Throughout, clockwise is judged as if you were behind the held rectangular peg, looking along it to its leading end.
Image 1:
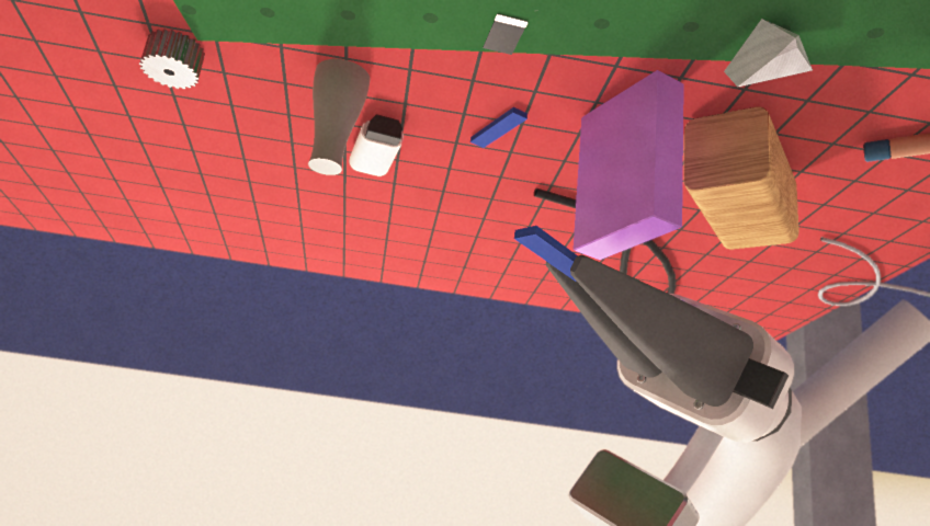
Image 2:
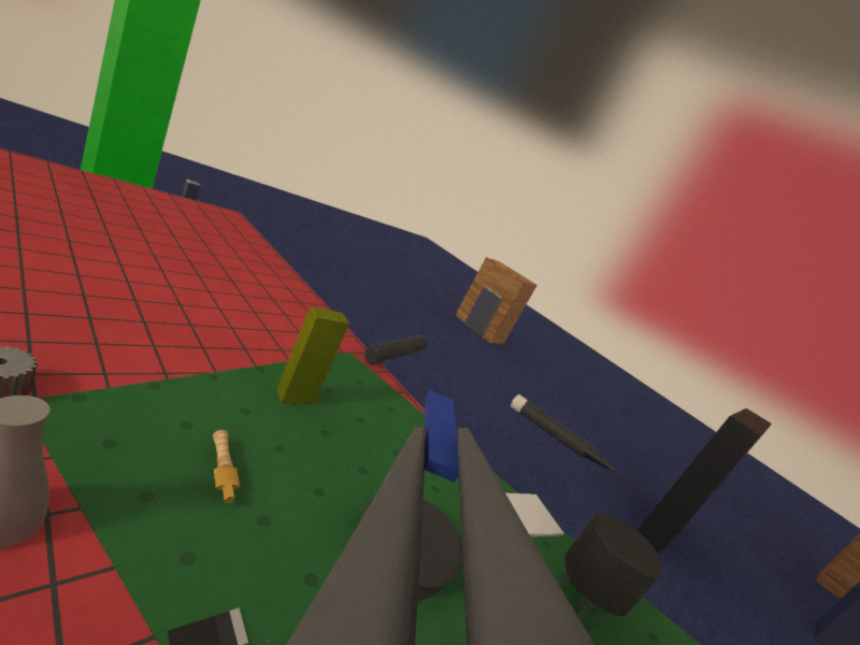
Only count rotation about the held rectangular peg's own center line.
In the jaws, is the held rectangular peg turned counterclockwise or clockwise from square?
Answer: Clockwise
